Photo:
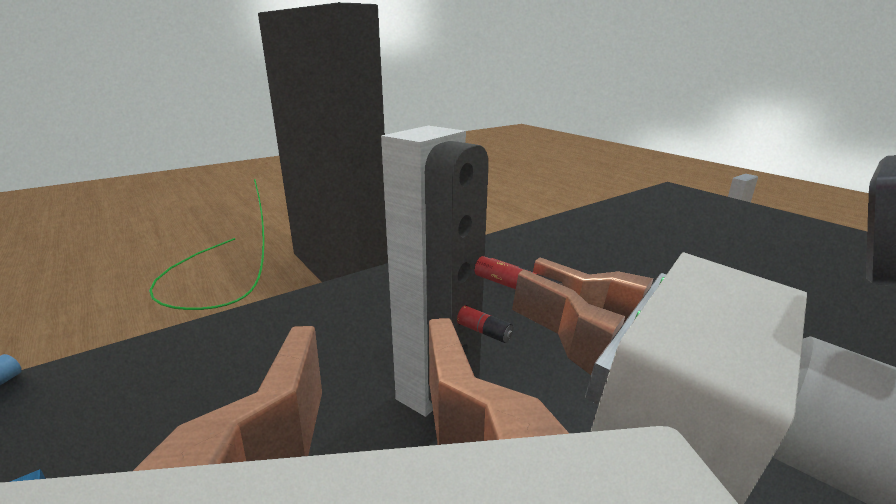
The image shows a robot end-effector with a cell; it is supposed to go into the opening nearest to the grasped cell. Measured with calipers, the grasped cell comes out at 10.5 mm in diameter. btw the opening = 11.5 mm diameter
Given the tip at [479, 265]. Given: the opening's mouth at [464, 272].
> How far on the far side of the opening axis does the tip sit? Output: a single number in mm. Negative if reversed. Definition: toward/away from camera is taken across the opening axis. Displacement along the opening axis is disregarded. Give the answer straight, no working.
1
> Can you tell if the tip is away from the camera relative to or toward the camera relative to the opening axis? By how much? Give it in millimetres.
away, 1 mm
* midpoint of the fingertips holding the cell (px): [526, 283]
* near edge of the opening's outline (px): [458, 270]
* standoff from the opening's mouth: 7 mm
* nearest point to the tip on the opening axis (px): [475, 276]
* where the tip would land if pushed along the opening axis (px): [469, 262]
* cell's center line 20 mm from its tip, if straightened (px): [513, 276]
